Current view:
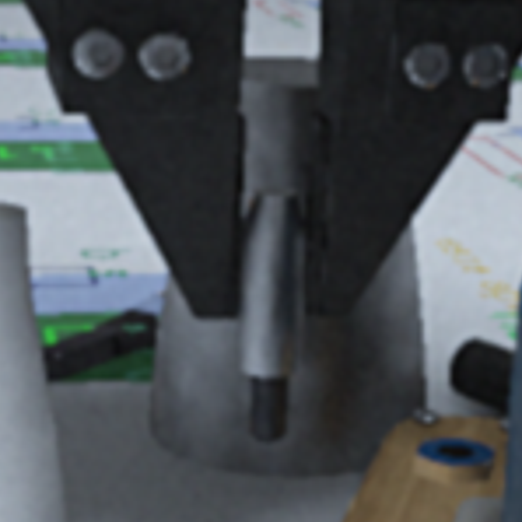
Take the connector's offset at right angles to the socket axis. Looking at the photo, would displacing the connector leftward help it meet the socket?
No
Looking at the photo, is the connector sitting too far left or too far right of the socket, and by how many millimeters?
Too far left, 27.4 mm
